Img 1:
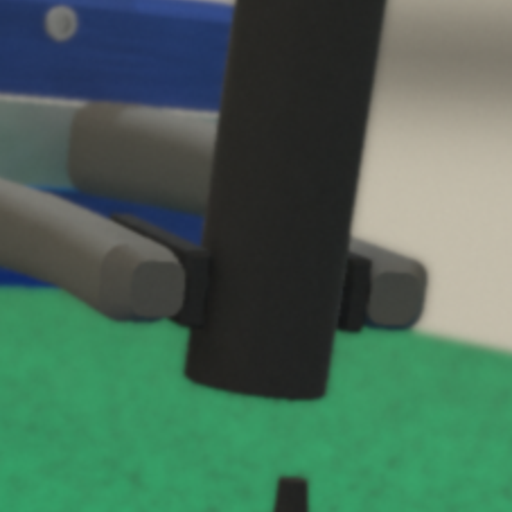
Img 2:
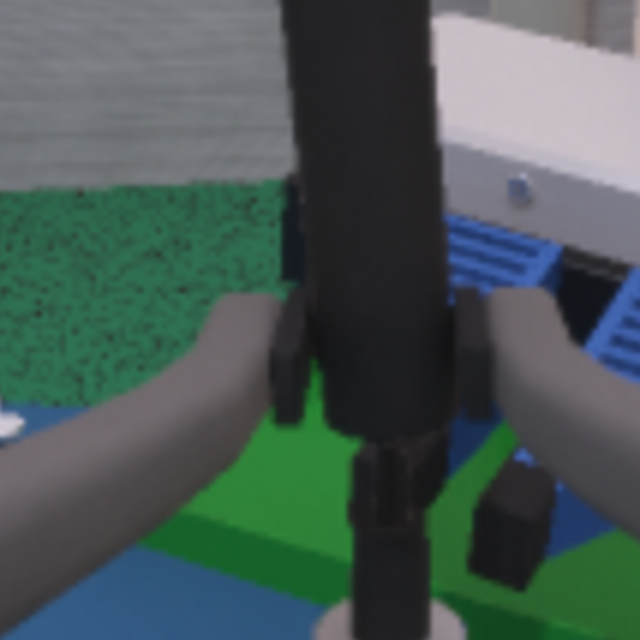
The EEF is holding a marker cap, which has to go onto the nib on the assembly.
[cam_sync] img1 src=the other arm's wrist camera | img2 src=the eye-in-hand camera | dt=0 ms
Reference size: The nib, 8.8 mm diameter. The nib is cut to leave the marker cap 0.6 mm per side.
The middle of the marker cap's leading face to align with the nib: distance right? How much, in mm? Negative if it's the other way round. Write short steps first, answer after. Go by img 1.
Bottom at [254, 387], nib at [293, 479]
Gap along the axis ≈ 6.5 mm
Pushed straight on, it lands at [249, 457]
Its miss has a component of 44.5 px left
Scale that way ≈ 11.23 px/mm
Offset = 44.5 / 11.23 = 4.0 mm
Answer: 4.0
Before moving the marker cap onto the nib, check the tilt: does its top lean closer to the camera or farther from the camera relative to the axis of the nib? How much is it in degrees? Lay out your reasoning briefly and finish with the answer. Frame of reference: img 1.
If it were straight, the marker cap would be seen about 80° from end-on
It's seen about 82° from end-on
Its top leans 82 - 80 = 2° farther from the camera, so its bottom points closer to the camera
Answer: 2° farther
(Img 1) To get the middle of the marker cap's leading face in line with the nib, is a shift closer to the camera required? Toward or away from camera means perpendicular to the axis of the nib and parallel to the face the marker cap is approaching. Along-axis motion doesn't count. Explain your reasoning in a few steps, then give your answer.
Img 1: bottom at [254, 387], nib at [293, 479]
Img 2: bottom at [392, 415], nib at [391, 439]
Let g be the gap along the axis, d the offset away from img 1's camera, and s the offset to the right in img 1
s ≈ -4.0 mm
In img 1 it looks 8.1 mm out along the axis: 0.98 g + 0.22 d = 8.1
In img 2 it looks 2.3 mm out along the axis: 0.91 g - 0.37 d + 0.18 s = 2.3
Solving: g = 6.5 mm, d = 7.8 mm
Answer: Yes
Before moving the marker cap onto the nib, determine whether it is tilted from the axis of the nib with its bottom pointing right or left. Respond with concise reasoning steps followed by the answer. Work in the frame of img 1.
Bottom at [254, 387]
30 mm back along its center line: [303, 49]
If it were straight, that would be at [274, 46]
The difference has a component of 28.9 px right
At about 11.5 px/mm, that's 28.9 / 11.5 = 2.5 mm
Its top leans asin(2.5 / 30) = 5° that way, so its bottom points left
Answer: Left
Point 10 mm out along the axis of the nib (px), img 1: [300, 365]
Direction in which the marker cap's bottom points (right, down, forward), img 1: [-0.14, 0.97, 0.19]
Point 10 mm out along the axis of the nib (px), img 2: [391, 348]
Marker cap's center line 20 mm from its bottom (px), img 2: [374, 213]
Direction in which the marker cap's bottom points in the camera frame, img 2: [0.08, 0.95, 0.30]
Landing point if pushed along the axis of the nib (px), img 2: [392, 476]
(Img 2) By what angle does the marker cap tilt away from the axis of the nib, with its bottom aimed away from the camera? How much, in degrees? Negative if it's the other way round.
0
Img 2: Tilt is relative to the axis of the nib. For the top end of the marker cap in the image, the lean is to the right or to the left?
left
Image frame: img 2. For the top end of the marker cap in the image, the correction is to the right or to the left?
right
